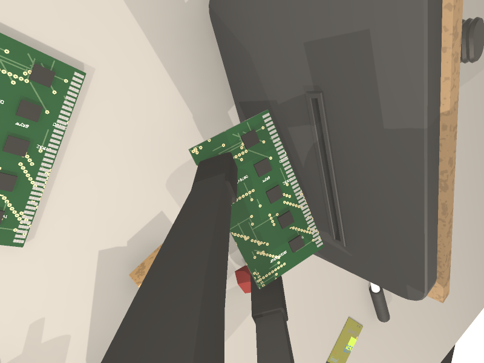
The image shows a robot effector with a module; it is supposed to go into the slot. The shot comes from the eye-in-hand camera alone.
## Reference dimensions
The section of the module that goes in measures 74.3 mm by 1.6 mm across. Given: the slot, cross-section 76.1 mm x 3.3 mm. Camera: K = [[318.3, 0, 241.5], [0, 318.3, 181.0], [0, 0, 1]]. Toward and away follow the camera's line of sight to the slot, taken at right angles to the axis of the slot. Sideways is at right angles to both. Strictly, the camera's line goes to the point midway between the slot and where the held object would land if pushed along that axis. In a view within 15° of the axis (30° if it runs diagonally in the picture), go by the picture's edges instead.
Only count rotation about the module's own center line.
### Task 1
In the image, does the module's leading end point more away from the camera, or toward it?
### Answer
Away
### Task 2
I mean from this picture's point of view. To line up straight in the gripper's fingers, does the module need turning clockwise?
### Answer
Yes
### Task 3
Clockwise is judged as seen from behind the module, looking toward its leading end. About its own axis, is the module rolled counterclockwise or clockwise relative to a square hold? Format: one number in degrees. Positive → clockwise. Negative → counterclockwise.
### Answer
-10.7
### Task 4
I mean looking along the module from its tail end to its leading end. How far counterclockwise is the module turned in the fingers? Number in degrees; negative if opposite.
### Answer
10.7
